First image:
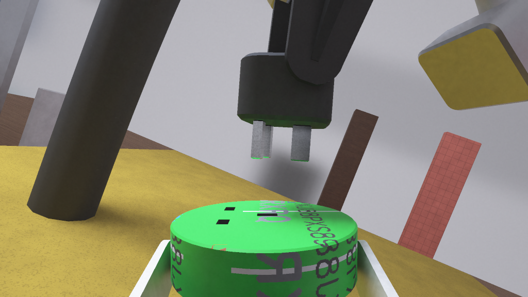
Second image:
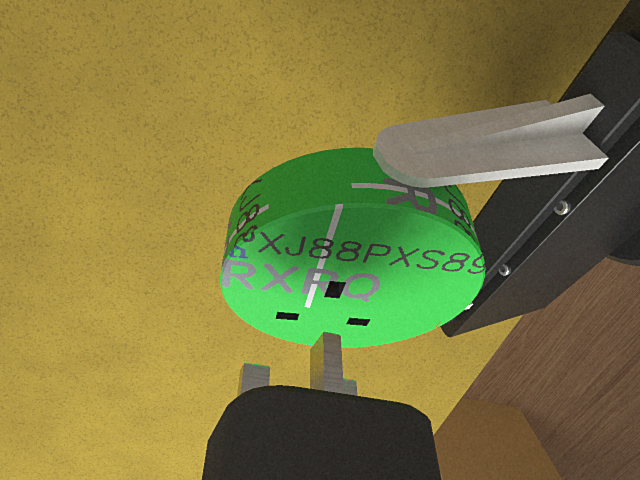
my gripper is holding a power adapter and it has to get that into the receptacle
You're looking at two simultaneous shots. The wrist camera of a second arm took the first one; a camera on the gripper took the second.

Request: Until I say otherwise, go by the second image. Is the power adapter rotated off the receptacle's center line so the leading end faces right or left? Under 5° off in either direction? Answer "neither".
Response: neither

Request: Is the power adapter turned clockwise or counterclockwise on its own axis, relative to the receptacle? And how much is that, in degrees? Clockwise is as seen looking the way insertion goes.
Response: 10° clockwise

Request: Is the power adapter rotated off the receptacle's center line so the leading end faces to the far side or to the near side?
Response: Far side

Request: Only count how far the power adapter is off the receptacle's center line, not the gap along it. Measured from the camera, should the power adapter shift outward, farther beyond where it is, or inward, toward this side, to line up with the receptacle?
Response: Outward
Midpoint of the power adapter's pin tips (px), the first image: (282, 159)
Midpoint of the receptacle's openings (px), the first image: (249, 214)
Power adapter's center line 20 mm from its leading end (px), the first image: (286, 114)
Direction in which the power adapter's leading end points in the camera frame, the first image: [-0.07, 1.00, 0.00]
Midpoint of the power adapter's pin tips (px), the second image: (312, 356)
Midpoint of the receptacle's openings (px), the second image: (329, 303)
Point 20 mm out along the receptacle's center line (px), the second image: (331, 370)
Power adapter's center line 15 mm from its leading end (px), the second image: (313, 424)
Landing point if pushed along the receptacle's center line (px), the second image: (312, 273)
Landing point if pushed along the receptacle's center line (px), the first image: (282, 210)
